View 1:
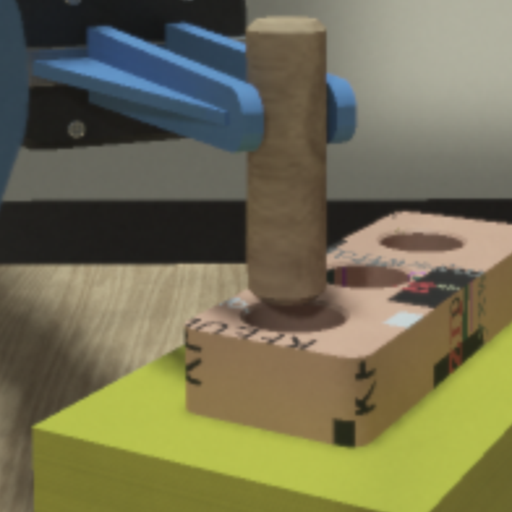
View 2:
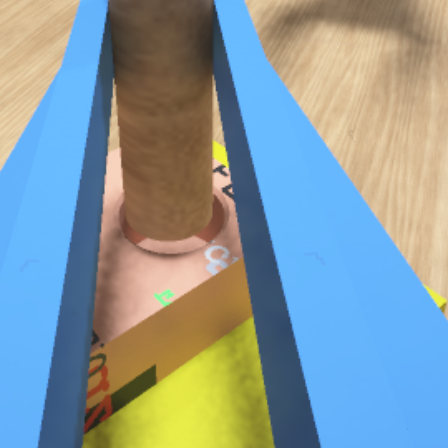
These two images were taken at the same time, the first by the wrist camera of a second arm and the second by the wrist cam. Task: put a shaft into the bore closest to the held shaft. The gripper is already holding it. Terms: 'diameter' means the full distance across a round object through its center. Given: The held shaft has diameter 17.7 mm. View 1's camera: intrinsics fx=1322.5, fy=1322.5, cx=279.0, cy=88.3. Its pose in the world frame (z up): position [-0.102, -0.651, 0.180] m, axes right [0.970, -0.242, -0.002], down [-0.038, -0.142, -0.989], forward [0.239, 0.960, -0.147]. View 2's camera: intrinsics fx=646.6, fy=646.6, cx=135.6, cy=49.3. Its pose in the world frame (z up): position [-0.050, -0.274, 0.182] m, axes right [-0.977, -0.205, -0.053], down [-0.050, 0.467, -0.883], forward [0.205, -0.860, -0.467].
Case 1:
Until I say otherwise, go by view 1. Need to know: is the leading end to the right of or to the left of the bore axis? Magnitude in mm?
left, 1.7 mm
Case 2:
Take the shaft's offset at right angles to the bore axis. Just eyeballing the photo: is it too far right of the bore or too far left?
It's too far left.
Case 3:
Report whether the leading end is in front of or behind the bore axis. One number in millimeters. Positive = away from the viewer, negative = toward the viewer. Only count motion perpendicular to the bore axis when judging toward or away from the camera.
4.9
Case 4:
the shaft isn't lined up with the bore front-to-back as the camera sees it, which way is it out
back, away from the camera
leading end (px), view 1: [286, 295]
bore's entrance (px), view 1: [294, 314]
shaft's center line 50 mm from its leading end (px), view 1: [286, 75]
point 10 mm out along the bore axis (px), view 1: [294, 271]
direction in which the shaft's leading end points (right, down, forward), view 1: [0.00, 0.99, 0.15]
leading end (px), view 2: [169, 217]
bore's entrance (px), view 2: [171, 210]
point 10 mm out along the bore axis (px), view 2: [169, 173]
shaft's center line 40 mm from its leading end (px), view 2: [162, 42]
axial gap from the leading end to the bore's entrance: 2.9 mm
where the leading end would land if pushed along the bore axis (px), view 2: [169, 227]
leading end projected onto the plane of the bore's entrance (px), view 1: [286, 308]
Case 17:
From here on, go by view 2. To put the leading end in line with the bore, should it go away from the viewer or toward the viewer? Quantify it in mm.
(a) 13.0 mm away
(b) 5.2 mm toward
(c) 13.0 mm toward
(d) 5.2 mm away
d
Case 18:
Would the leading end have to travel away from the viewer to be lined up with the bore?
yes
